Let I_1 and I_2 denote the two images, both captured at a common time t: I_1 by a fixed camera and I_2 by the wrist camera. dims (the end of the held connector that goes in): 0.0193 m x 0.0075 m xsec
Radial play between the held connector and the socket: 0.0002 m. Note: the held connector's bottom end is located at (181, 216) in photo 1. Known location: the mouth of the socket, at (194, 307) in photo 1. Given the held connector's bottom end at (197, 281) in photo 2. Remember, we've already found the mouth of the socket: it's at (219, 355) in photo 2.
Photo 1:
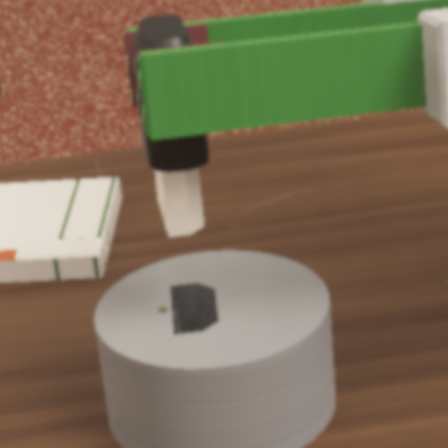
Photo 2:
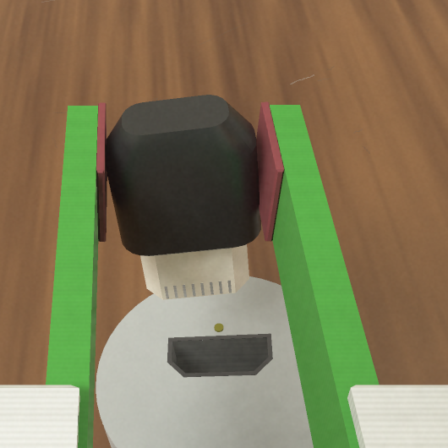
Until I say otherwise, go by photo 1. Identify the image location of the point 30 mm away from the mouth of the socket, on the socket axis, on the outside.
(180, 180)

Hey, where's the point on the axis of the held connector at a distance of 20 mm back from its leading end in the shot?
(172, 126)

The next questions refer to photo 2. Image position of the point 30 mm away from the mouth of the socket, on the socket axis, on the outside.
(201, 256)

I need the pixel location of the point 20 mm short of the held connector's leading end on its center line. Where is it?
(187, 206)

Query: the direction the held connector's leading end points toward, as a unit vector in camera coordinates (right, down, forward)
[0.16, 0.77, 0.62]

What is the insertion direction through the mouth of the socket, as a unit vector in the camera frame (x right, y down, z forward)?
[0.19, 0.77, 0.61]

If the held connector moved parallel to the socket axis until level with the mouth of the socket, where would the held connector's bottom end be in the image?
(211, 353)

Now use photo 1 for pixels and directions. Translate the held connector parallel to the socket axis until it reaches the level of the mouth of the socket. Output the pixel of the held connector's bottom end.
(191, 311)

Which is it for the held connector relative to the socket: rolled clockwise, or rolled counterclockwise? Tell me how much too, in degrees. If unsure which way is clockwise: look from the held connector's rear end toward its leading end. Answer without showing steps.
5 deg counterclockwise

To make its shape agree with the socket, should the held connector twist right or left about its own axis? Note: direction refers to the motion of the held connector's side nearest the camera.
Left

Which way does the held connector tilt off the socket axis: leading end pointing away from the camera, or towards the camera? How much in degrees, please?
2 deg towards

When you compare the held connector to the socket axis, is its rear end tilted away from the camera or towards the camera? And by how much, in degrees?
2 deg away

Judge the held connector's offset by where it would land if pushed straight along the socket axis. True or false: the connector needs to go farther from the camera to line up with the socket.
True

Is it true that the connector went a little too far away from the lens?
No

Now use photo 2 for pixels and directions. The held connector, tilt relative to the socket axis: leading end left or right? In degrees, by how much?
2 deg left

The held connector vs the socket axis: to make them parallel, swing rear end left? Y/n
Yes

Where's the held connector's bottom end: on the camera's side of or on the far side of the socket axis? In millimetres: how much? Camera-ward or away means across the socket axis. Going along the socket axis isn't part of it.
0.8 mm to the far side

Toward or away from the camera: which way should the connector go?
Toward the camera
